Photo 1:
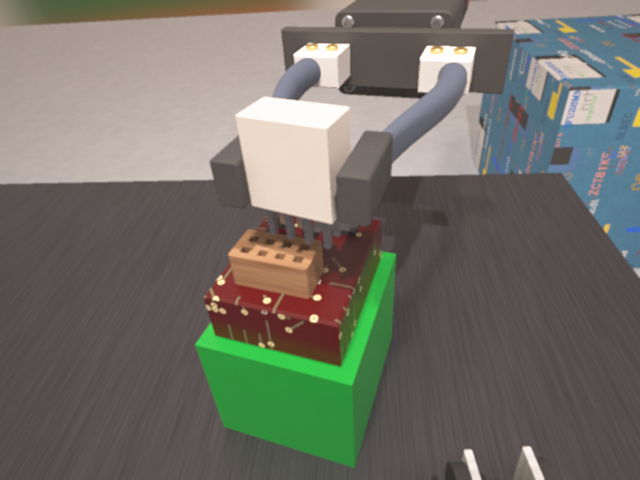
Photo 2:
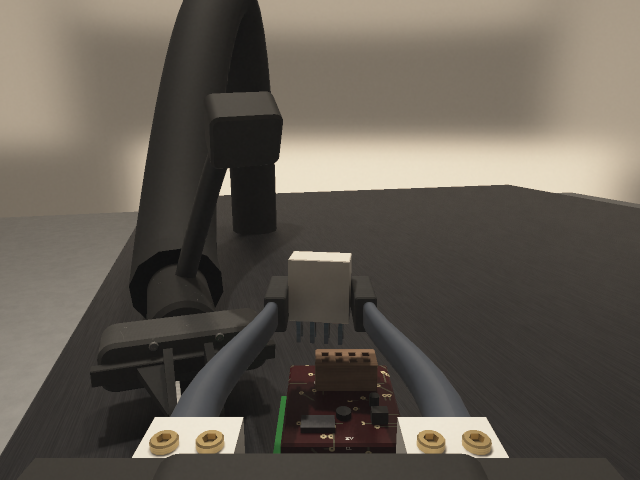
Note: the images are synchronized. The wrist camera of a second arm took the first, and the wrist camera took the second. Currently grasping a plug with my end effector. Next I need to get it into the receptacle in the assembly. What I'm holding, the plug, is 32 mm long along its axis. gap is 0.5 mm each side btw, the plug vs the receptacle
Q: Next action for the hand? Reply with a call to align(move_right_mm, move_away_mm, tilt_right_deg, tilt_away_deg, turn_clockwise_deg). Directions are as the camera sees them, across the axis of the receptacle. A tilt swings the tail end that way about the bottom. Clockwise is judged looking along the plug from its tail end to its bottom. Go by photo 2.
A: align(9.5, -0.2, 0, 0, -7)

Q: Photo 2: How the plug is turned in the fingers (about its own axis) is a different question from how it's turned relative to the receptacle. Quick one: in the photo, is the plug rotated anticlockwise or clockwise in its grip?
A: It's rotated clockwise in its grip.

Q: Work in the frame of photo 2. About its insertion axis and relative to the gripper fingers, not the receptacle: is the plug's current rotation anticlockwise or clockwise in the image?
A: clockwise
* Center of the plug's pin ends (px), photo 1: (305, 233)
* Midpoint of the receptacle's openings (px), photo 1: (275, 248)
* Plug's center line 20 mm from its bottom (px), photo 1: (297, 162)
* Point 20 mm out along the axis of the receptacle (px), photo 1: (265, 183)
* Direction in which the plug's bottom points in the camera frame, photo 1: [0.06, 0.80, 0.60]
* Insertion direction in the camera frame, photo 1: [0.06, 0.80, 0.60]
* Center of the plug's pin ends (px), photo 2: (320, 339)
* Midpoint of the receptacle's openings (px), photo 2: (345, 357)
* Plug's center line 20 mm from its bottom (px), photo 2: (320, 288)
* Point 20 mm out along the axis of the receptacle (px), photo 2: (346, 306)
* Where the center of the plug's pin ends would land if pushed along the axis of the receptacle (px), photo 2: (320, 356)
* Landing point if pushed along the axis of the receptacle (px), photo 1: (307, 254)
